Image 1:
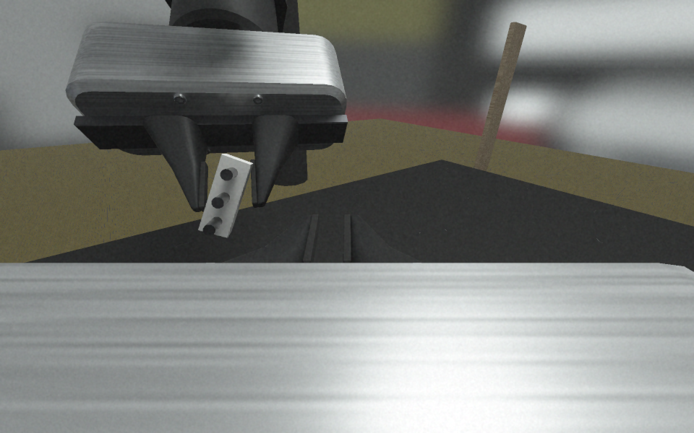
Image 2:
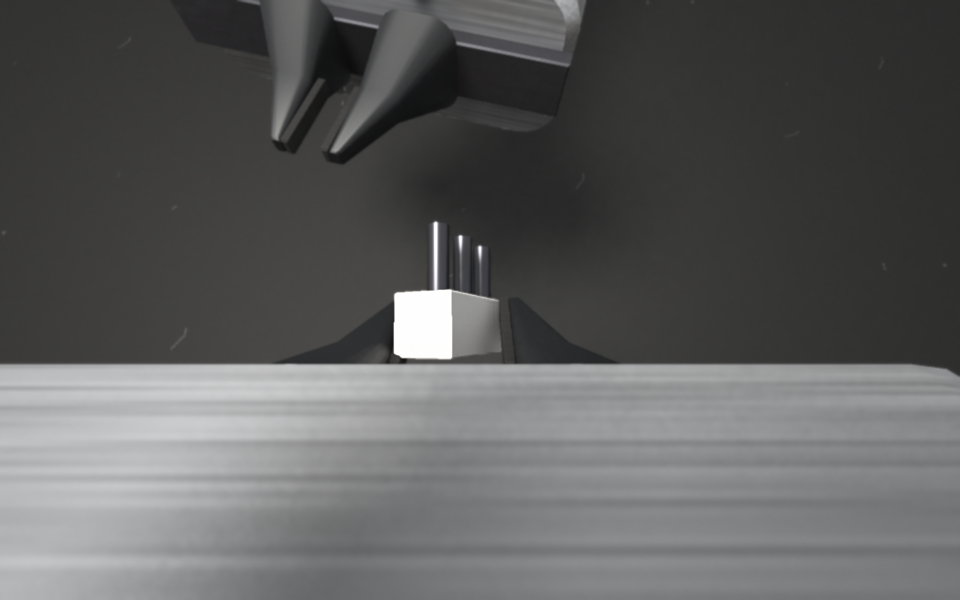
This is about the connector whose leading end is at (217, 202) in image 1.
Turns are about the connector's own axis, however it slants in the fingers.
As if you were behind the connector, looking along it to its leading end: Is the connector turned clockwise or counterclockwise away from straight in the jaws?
Counterclockwise

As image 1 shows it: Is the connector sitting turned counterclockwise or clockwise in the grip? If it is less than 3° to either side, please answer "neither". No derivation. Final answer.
Clockwise

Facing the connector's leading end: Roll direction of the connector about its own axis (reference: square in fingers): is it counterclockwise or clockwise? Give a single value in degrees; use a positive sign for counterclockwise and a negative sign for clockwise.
-23
